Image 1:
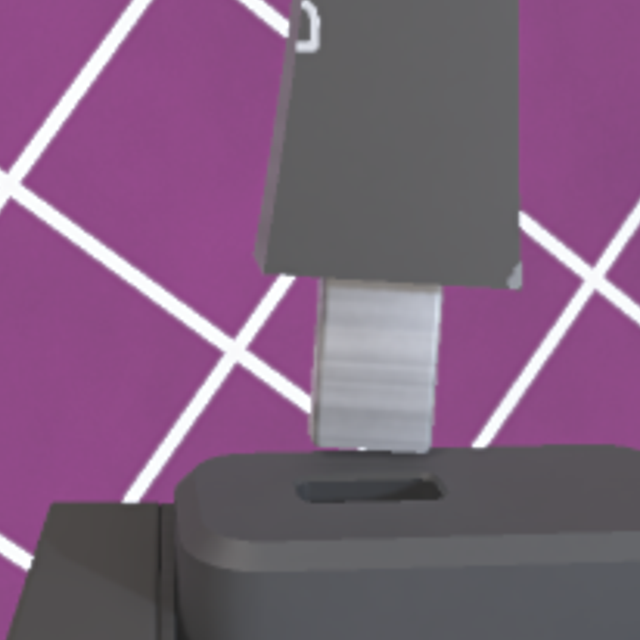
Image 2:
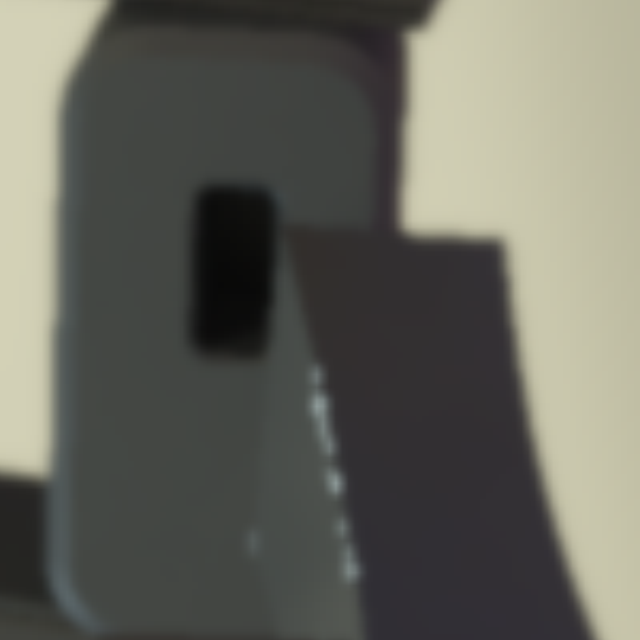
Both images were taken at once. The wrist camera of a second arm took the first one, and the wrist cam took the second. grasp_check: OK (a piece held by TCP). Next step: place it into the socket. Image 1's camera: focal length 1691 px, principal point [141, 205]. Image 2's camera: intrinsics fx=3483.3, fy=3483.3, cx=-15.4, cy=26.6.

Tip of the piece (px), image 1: [368, 444]
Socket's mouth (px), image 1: [370, 487]
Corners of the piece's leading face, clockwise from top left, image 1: [307, 436], [424, 443], [431, 454], [311, 446]
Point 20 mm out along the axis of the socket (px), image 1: [374, 156]
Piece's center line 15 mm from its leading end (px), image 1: [386, 207]
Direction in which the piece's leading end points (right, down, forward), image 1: [-0.06, 0.99, 0.09]
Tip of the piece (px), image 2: [358, 302]
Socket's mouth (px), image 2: [235, 274]
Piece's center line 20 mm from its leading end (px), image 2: [395, 480]
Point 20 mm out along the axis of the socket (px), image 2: [201, 408]
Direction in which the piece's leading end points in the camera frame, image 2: [0.03, -0.29, 0.96]
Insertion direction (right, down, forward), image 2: [0.14, -0.21, 0.97]
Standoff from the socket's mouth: 1 mm
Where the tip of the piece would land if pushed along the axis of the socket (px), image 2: [358, 299]
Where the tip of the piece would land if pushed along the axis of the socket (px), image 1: [368, 452]
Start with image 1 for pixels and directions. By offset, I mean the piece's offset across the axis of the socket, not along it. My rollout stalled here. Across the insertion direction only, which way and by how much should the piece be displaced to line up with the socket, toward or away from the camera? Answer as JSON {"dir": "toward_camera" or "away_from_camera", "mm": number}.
{"dir": "toward_camera", "mm": 6}
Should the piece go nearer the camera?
Yes
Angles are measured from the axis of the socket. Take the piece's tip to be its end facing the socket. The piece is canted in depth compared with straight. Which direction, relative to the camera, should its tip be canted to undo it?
Away from the camera
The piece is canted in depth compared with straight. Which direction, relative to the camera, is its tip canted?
Toward the camera
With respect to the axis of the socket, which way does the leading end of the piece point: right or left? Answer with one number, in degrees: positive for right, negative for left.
-3
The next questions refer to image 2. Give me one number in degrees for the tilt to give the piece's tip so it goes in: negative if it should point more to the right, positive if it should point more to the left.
-7°
